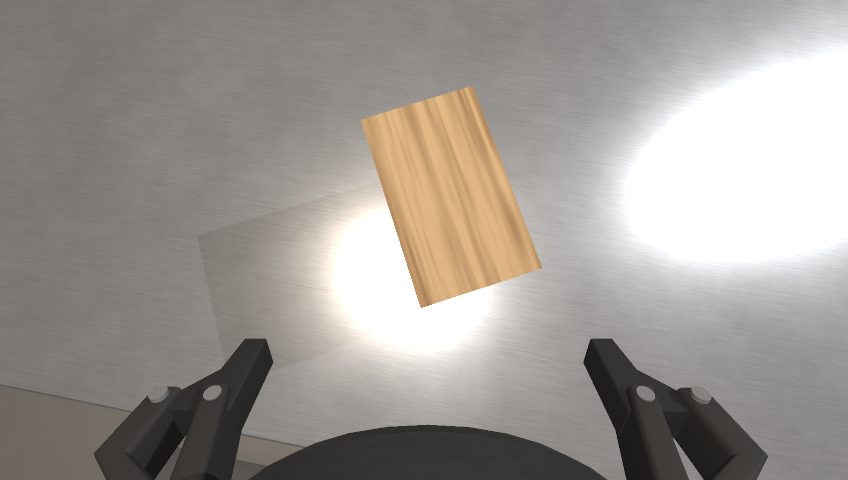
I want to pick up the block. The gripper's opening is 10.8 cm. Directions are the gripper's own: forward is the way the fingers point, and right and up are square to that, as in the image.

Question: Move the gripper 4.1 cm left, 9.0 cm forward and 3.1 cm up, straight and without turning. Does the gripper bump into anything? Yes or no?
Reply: Yes

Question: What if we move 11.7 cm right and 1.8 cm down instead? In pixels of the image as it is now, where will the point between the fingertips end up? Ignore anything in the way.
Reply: (750, 387)

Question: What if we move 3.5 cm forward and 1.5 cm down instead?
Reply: (427, 314)
